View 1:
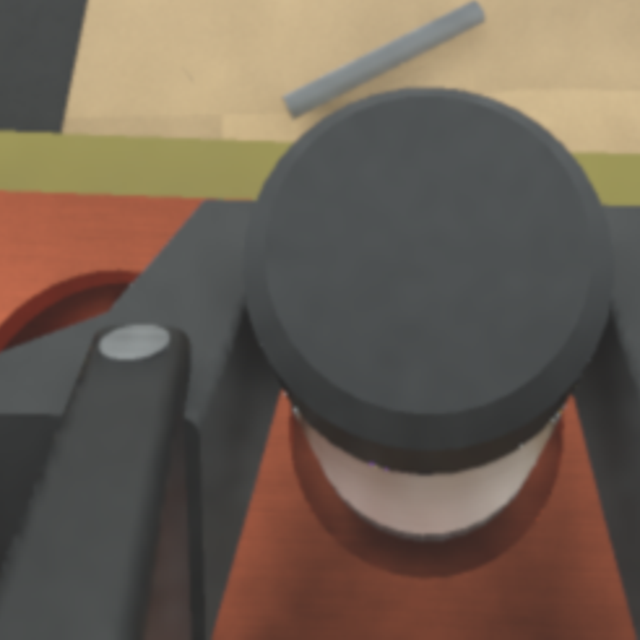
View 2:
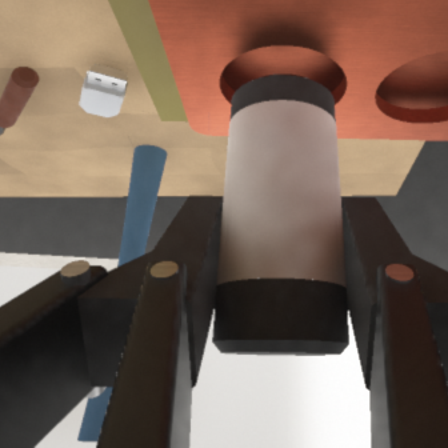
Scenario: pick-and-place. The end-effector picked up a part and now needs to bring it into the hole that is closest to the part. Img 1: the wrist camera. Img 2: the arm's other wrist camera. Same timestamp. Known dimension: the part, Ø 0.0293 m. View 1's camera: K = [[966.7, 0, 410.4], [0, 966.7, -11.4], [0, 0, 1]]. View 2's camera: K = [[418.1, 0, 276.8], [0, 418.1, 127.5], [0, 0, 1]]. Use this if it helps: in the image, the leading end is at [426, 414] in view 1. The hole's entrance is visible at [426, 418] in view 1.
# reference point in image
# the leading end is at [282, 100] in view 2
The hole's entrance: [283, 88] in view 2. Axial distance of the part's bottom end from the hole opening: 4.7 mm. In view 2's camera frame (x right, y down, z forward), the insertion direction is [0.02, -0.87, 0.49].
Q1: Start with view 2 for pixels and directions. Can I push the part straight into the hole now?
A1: Yes. It's lined up and straight, so slide it straight in.
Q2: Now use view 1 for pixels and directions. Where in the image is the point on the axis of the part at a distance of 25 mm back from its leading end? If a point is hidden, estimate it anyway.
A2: [426, 367]
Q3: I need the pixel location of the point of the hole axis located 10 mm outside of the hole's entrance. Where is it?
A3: [426, 401]
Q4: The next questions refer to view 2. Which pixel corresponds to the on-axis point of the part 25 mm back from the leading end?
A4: [282, 181]
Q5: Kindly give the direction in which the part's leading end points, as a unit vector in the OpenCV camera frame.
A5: [0.01, -0.87, 0.49]
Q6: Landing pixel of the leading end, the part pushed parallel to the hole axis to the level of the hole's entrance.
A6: [283, 87]
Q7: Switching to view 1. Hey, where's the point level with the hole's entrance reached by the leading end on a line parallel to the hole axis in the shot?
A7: [426, 422]
